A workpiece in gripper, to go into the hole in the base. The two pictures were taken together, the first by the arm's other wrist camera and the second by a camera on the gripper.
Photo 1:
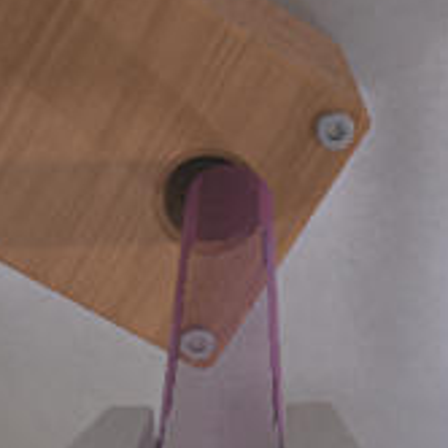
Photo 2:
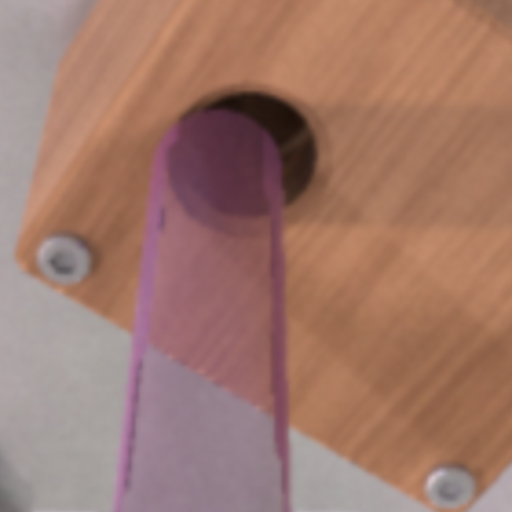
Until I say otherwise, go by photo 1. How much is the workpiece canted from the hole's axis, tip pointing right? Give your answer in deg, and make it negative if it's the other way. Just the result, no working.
0
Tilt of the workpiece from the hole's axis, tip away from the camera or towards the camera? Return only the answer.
towards
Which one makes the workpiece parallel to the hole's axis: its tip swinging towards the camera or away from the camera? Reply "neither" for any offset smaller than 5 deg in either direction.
neither
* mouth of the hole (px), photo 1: (208, 202)
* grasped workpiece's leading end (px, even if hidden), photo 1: (229, 203)
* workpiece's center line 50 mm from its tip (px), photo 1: (225, 330)
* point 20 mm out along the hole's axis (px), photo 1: (205, 239)
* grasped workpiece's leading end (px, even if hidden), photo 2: (217, 169)
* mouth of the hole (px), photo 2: (249, 162)
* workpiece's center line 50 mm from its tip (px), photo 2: (208, 370)
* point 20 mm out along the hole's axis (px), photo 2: (247, 241)
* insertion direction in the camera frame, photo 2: [0.03, -0.63, 0.77]
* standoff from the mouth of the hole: 1.7 mm
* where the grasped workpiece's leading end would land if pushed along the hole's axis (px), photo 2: (217, 163)
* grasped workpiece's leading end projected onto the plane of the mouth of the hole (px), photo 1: (229, 200)
